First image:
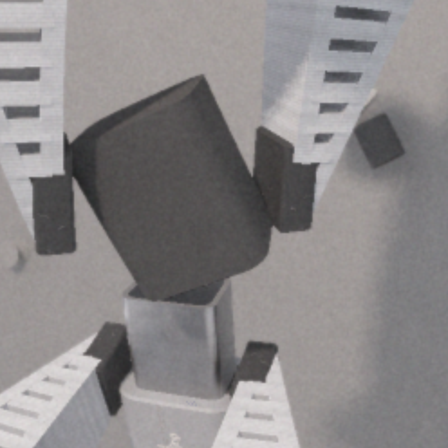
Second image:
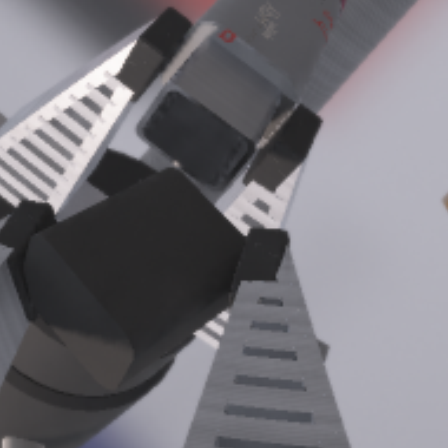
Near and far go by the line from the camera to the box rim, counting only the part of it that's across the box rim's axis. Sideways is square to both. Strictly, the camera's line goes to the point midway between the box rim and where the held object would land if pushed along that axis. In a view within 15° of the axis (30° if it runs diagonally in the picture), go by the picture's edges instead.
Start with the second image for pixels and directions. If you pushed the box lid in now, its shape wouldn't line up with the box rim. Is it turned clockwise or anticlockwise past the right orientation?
It's turned anticlockwise past it.
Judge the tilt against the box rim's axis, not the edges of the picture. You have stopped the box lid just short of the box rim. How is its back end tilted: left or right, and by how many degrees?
Left, 23°
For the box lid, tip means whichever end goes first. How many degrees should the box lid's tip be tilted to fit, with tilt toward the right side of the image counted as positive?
-23°
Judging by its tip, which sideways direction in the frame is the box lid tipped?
Right
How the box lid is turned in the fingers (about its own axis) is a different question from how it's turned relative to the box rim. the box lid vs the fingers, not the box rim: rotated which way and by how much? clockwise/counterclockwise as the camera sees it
clockwise, 31°
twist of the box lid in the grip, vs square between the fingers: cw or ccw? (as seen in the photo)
cw
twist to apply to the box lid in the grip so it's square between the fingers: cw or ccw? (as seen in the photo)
ccw
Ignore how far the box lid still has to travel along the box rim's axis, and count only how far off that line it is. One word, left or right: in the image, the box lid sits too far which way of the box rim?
right
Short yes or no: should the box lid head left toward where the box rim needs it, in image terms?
Yes
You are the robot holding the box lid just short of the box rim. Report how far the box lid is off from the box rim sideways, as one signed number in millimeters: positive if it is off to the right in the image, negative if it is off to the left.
+9.9 mm
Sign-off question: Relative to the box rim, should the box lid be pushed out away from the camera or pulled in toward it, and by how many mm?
In toward the camera, 10.1 mm
